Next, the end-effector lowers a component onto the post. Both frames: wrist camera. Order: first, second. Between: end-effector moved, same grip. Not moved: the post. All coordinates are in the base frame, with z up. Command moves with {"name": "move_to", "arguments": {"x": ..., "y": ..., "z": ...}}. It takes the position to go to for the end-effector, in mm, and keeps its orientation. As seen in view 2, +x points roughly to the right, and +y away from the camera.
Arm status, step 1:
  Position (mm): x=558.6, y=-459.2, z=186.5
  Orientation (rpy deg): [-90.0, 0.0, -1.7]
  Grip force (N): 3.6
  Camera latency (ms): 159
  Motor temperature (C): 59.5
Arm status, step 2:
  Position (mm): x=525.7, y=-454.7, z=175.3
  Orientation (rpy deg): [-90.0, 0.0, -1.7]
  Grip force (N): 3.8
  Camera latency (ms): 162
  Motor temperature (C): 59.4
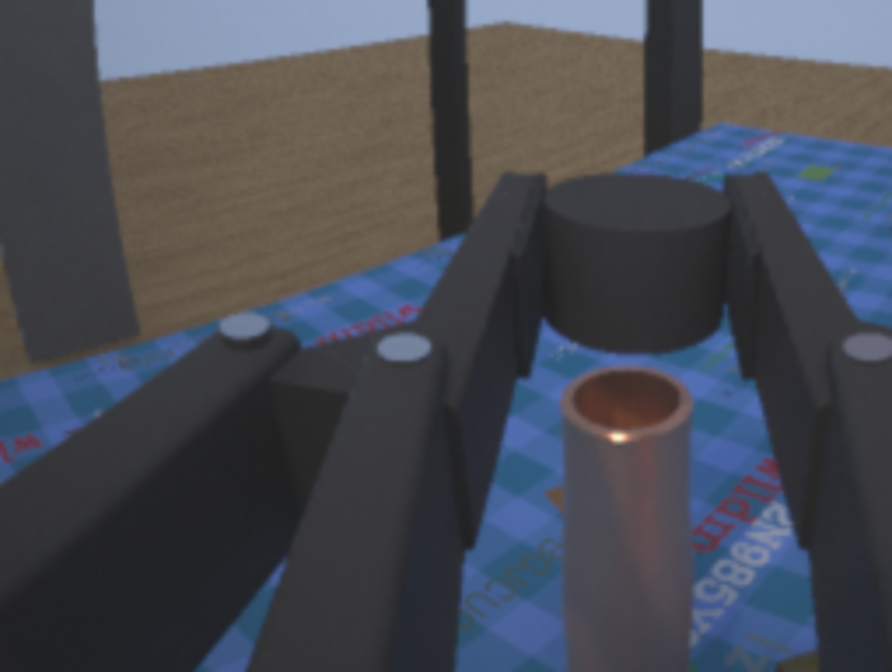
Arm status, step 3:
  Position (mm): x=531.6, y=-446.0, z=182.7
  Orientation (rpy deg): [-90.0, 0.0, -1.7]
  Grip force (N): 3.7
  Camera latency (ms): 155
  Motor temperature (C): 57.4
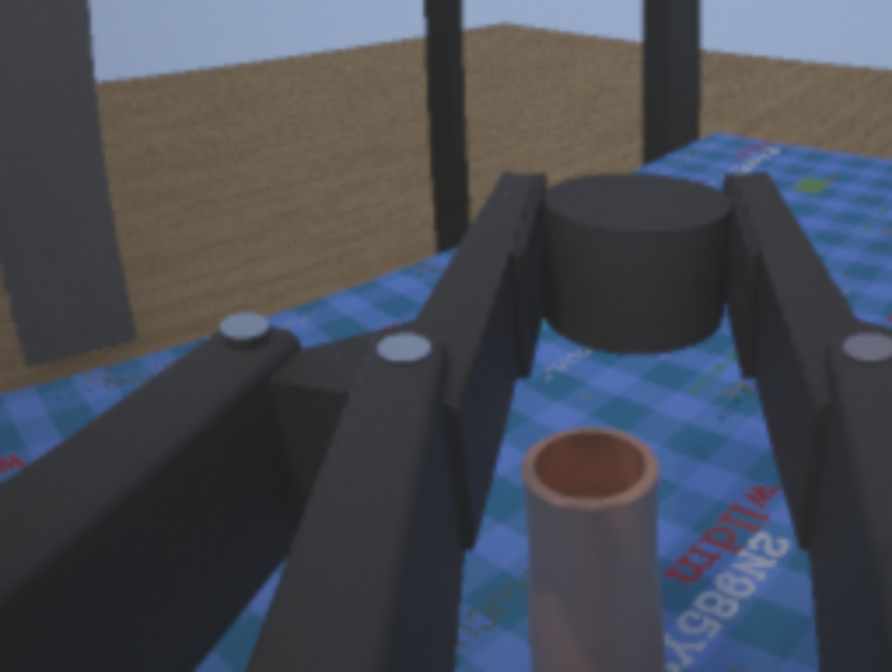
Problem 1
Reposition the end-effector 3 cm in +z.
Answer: {"name": "move_to", "arguments": {"x": 531.6, "y": -446.0, "z": 212.7}}
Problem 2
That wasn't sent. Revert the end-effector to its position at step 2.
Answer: {"name": "move_to", "arguments": {"x": 525.7, "y": -454.7, "z": 175.3}}
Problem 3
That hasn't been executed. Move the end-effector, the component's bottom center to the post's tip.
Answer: {"name": "move_to", "arguments": {"x": 524.9, "y": -447.3, "z": 154.5}}
